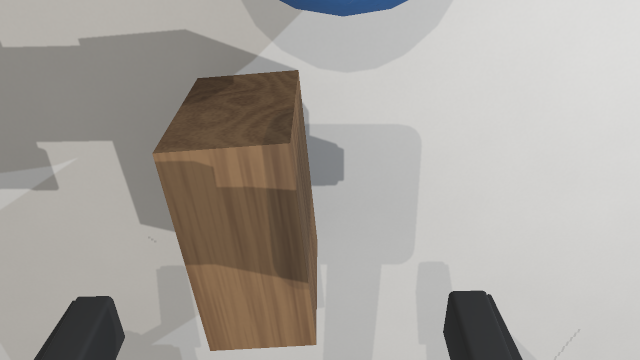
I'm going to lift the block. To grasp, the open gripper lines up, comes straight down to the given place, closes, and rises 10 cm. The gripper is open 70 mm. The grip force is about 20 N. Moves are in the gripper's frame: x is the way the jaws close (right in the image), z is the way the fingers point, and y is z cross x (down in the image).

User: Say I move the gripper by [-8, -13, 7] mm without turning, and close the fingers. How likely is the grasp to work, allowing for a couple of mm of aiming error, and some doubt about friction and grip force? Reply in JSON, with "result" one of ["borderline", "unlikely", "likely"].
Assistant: {"result": "borderline"}
